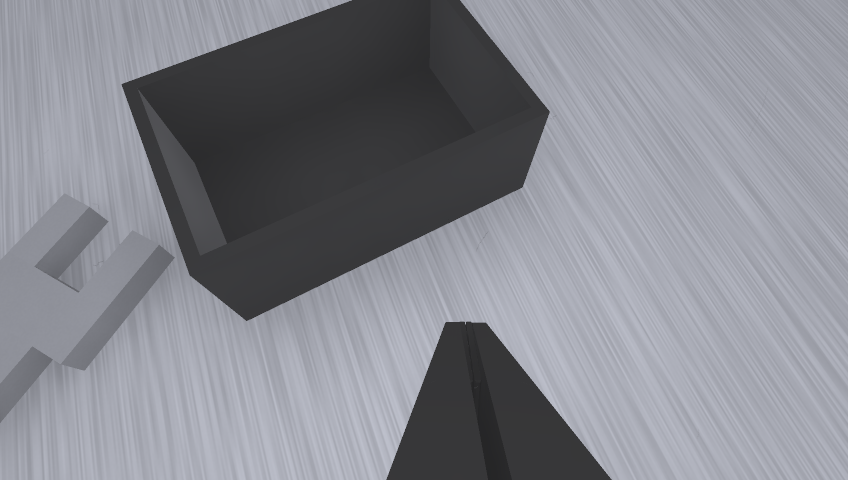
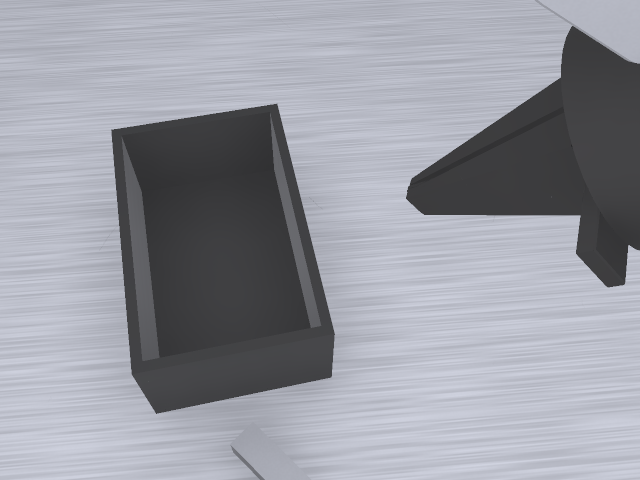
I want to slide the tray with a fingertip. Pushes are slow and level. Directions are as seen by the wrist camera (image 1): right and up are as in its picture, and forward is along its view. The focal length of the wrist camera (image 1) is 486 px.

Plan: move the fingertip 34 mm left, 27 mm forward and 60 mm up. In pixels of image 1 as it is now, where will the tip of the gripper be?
(346, 129)

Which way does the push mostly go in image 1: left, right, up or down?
up

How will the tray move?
It slides along with almost no turn.

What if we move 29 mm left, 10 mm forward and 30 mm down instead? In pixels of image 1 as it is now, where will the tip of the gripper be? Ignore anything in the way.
(356, 442)

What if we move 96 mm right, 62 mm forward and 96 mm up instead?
(703, 56)

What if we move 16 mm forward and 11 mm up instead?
(459, 289)

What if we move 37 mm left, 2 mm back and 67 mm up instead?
(317, 72)

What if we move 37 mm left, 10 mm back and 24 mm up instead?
(309, 247)

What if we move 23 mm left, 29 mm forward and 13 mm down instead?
(382, 363)

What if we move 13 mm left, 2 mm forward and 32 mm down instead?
(412, 465)

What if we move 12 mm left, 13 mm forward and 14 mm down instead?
(417, 382)
